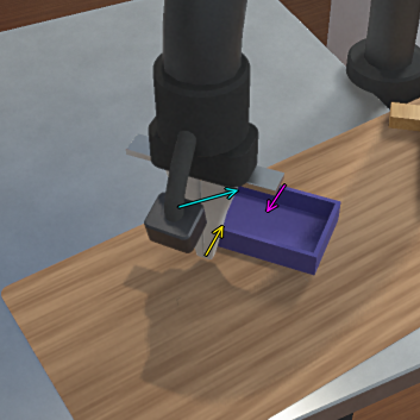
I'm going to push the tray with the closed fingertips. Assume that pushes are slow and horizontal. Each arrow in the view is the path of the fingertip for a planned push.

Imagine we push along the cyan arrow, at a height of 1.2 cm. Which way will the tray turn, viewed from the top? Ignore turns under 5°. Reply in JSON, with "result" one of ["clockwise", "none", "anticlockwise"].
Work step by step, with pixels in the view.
The push goes from (179, 206) to (236, 190).
In the view, it goes mostly right.
The center of mass is at (262, 222).
The push's line passes above the center of mass.
Pushing right, above the center of mass, turns it clockwise.
Answer: {"result": "clockwise"}
